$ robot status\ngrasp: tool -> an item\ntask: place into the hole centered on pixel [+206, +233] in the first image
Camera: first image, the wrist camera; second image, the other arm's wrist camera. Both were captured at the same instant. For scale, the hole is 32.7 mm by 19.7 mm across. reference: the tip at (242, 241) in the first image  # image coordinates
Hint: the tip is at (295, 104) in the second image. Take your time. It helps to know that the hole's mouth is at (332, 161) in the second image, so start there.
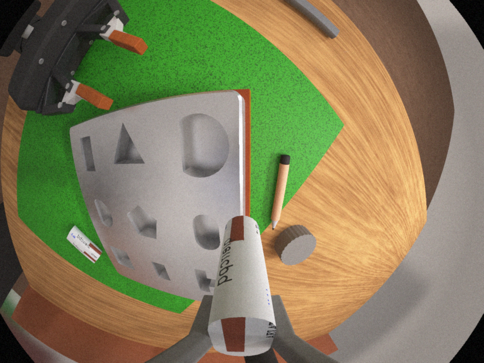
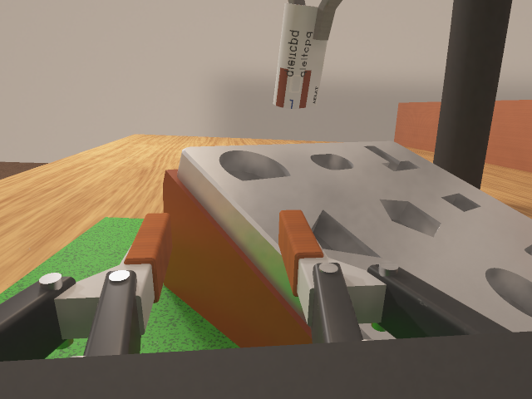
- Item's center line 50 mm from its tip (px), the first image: (242, 329)
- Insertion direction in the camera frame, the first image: [0.13, -0.35, 0.93]
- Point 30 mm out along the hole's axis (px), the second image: (350, 116)
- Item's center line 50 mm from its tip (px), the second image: (308, 14)
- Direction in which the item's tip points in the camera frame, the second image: [-0.10, 0.89, 0.45]
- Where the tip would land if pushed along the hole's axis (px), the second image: (282, 140)
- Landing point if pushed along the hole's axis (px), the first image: (247, 216)
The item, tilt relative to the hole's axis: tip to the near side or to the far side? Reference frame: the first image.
Far side
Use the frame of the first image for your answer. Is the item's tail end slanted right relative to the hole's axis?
Yes
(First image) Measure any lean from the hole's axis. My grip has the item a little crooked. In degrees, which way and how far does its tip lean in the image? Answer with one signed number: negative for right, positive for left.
5°
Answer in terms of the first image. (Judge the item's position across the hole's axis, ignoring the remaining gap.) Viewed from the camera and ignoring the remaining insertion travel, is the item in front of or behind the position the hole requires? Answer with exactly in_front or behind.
in_front
